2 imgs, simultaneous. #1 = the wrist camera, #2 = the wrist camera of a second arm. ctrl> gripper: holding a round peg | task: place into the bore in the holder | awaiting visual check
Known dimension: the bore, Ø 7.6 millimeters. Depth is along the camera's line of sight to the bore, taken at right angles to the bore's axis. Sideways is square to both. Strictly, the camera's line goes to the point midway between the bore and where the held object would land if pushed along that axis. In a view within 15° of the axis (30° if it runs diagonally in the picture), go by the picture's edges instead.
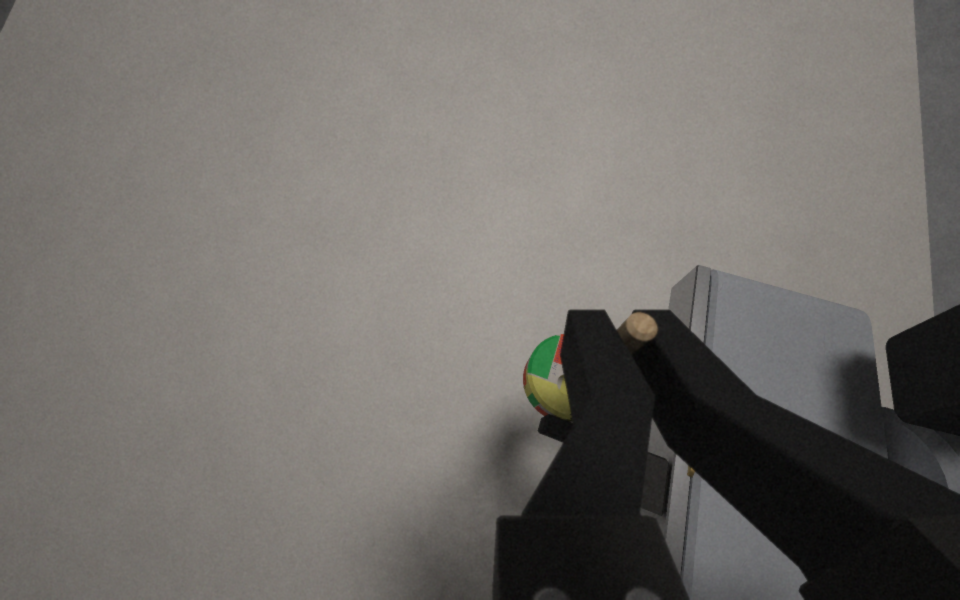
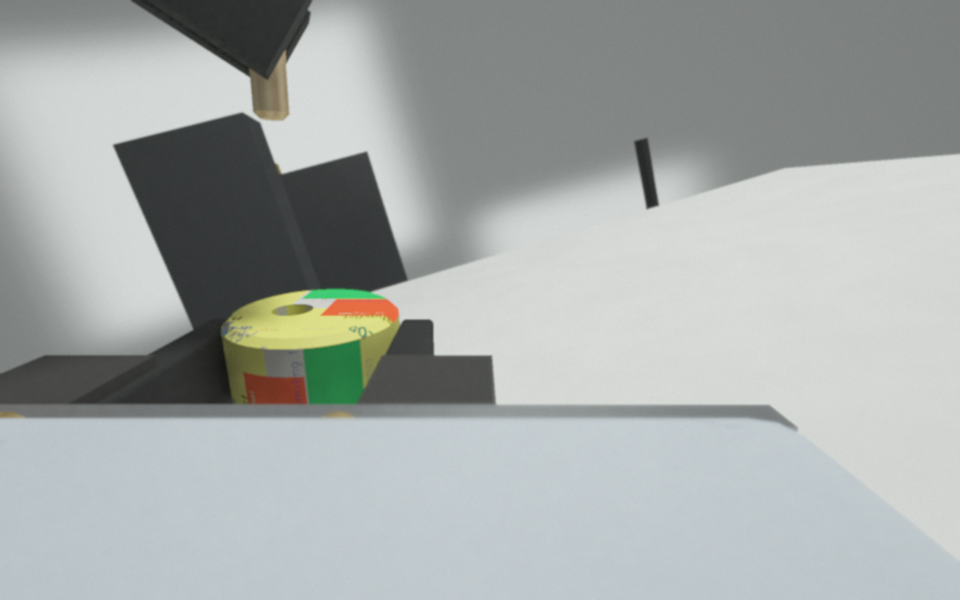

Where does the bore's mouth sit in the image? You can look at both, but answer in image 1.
(567, 384)
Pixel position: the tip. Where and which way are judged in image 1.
(601, 362)
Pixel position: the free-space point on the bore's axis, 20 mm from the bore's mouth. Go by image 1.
(583, 373)
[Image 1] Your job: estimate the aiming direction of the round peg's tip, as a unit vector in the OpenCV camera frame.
[0.05, 0.44, 0.90]
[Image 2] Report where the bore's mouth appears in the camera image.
(292, 309)
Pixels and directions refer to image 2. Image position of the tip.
(272, 119)
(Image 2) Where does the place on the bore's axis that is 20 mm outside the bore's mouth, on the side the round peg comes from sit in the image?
(280, 204)
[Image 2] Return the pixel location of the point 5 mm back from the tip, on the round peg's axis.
(269, 88)
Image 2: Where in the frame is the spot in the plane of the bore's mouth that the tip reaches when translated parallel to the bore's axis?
(294, 310)
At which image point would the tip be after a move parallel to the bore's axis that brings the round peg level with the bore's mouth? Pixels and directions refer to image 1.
(569, 383)
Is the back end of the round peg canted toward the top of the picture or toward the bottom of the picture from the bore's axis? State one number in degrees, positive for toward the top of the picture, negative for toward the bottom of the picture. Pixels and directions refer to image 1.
+2.0
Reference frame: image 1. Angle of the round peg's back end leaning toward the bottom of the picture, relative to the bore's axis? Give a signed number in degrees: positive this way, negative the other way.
-2.0
